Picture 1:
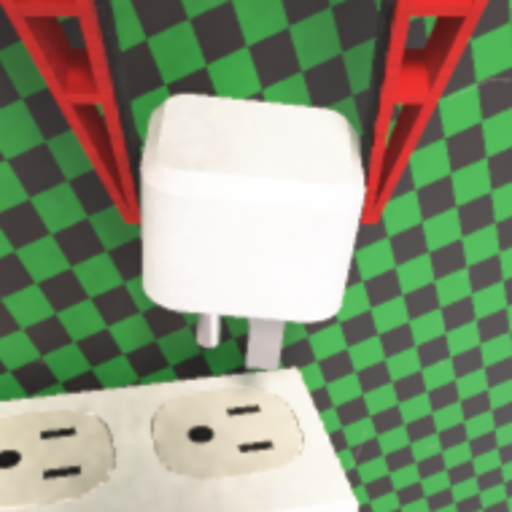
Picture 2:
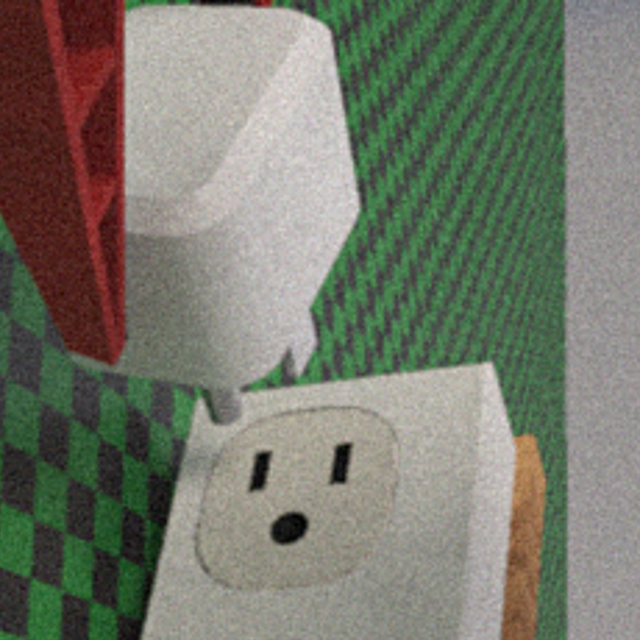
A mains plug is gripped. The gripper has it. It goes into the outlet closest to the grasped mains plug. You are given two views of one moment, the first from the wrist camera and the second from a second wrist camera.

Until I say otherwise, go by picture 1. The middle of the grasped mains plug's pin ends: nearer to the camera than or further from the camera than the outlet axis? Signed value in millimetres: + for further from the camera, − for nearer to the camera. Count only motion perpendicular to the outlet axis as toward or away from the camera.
0.5

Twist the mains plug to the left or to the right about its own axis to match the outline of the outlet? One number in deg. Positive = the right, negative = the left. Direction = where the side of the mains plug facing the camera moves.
14

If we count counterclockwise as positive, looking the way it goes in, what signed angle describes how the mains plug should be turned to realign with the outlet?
14°

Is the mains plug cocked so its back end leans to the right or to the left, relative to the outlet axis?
right

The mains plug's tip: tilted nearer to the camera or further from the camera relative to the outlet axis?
further

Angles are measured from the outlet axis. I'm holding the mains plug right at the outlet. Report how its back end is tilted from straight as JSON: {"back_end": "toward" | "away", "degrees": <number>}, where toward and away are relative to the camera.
{"back_end": "toward", "degrees": 7}

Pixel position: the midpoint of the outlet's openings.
(227, 430)

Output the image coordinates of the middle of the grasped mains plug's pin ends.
(236, 343)

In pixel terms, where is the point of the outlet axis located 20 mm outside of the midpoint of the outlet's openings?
(226, 355)

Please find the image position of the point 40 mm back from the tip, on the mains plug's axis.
(254, 156)

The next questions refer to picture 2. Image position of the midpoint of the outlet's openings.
(295, 495)

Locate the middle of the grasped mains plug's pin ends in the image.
(245, 382)

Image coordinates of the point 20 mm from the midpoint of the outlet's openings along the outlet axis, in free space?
(249, 407)

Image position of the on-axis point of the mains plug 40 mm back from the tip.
(166, 120)

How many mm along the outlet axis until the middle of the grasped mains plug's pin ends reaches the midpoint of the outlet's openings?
22.6 mm

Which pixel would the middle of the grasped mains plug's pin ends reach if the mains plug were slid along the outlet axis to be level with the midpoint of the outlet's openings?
(296, 483)

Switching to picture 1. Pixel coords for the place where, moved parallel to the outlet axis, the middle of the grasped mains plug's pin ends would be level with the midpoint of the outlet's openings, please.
(236, 429)

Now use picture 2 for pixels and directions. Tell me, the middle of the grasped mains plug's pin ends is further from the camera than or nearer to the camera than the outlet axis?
further

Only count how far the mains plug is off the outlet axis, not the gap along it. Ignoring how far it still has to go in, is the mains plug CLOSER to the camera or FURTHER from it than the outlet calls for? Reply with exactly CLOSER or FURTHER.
FURTHER
